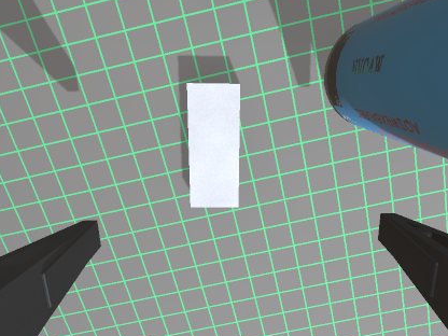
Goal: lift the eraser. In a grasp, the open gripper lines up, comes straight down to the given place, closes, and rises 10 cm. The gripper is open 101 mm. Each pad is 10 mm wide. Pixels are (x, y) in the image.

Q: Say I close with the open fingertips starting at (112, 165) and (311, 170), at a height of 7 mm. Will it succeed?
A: Yes
